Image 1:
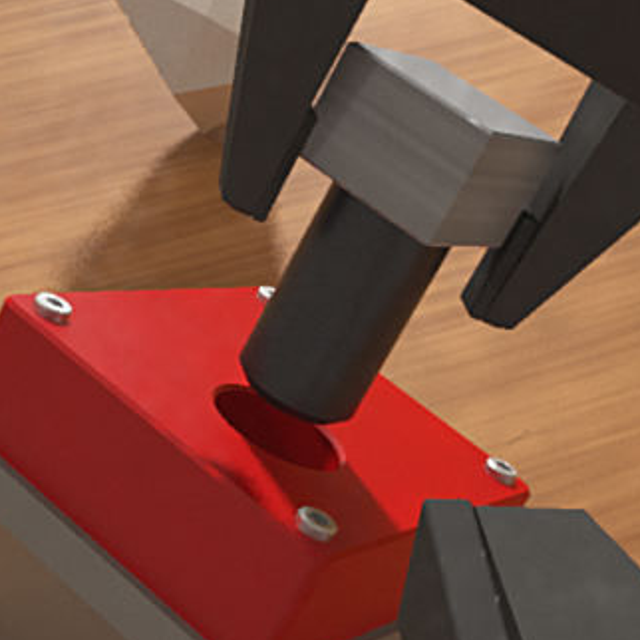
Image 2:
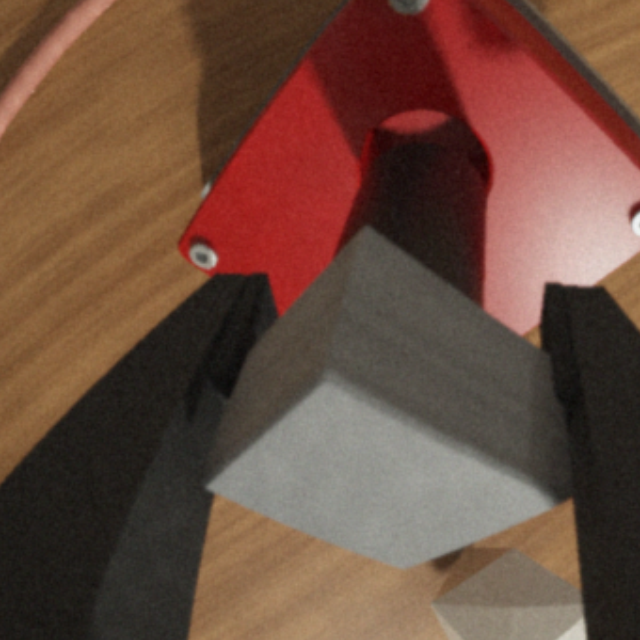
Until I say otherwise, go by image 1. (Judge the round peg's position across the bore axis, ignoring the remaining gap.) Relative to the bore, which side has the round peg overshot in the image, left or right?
Left
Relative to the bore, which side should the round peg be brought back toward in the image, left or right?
Right
